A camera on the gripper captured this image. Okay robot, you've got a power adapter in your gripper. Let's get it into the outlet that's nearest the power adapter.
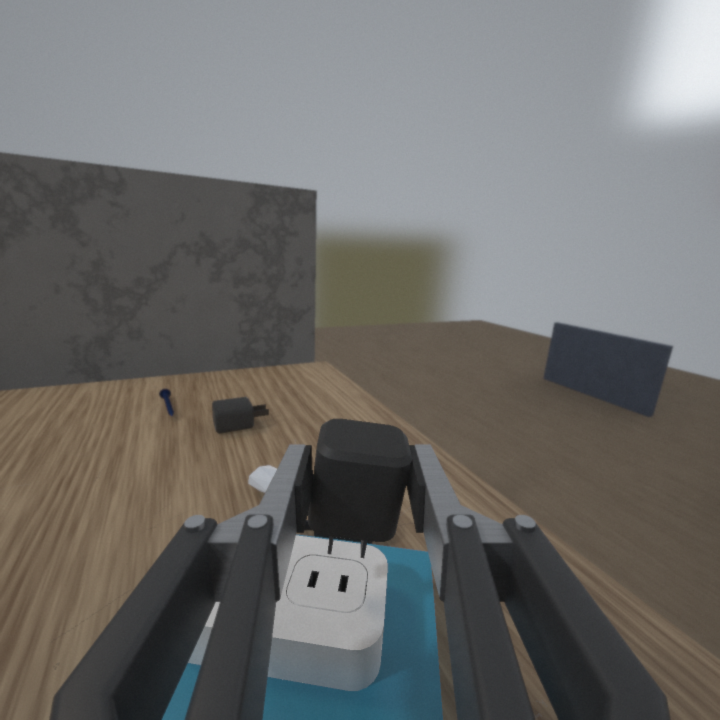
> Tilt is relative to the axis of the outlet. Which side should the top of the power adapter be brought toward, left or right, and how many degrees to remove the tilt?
Left, 5°

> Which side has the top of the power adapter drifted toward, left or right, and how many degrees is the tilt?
Right, 5°

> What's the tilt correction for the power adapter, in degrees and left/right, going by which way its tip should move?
5° right

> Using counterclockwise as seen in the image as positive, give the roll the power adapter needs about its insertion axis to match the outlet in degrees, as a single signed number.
-7

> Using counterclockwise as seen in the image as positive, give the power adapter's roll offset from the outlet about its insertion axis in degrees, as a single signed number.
7

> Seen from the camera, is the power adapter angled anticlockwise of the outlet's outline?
Yes

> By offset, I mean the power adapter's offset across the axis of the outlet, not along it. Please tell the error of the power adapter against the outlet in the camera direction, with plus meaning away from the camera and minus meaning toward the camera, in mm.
-4.0 mm

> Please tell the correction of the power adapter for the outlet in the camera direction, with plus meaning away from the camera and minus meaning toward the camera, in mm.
+4.0 mm

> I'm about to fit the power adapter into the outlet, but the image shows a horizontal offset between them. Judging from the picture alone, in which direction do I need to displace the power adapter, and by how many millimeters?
Left, 6.7 mm.

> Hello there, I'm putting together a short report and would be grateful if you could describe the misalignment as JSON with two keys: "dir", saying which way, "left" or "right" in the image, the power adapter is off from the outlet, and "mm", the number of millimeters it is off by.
{"dir": "right", "mm": 6.7}

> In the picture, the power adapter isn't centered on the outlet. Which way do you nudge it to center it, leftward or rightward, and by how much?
Leftward, 6.7 mm

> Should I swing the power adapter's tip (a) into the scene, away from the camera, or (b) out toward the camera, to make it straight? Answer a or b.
b
